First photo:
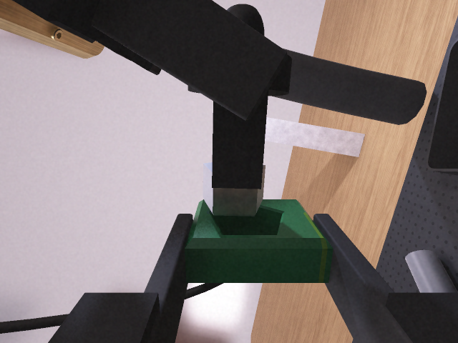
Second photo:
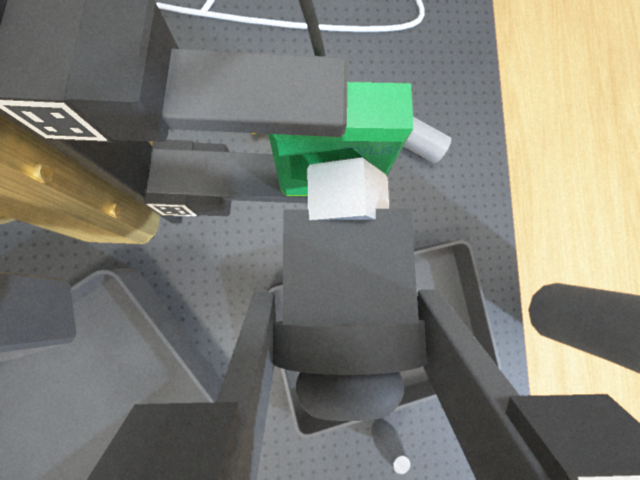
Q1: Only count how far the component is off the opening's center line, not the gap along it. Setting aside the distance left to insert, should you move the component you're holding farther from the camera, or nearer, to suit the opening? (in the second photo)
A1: Farther
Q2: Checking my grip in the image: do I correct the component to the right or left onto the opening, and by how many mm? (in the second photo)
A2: Left, 4 mm
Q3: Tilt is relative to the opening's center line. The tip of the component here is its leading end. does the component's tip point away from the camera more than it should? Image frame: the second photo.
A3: no
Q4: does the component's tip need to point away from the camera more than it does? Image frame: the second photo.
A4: yes
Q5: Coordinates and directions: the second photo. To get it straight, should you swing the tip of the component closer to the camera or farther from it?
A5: farther
